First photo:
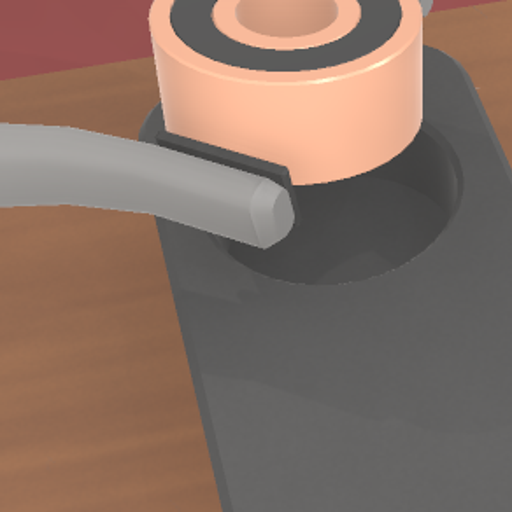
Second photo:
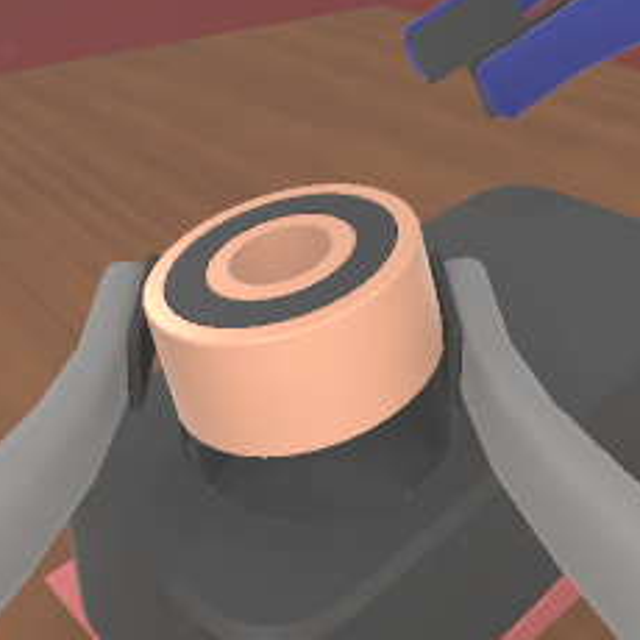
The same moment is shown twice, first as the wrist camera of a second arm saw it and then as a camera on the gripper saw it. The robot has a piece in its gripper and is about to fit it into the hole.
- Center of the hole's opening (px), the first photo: [331, 187]
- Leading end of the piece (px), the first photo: [294, 110]
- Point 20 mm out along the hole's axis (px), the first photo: [310, 68]
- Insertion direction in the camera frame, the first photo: [0.01, 0.57, 0.82]
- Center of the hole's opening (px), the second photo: [322, 411]
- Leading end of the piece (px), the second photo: [309, 355]
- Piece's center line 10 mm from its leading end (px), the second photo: [288, 283]
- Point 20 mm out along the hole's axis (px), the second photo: [310, 271]
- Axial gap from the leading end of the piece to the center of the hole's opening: 11.3 mm
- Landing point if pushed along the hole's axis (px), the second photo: [316, 434]
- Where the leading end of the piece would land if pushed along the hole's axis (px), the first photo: [306, 174]
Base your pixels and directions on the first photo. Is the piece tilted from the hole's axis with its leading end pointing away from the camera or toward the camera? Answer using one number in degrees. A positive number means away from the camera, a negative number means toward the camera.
-8
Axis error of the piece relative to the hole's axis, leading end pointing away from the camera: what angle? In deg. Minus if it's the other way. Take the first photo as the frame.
-8
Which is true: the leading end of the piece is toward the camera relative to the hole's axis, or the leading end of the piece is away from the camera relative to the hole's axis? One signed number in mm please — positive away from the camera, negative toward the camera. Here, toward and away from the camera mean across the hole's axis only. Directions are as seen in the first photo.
3.2
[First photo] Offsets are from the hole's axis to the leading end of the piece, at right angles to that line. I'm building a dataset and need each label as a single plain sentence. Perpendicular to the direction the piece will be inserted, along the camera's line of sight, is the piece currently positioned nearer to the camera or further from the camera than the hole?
It is positioned further from the camera.
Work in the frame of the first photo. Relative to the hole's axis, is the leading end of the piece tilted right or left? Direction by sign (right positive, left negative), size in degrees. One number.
-5
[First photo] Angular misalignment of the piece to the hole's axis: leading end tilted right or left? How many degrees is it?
Left, 5 deg
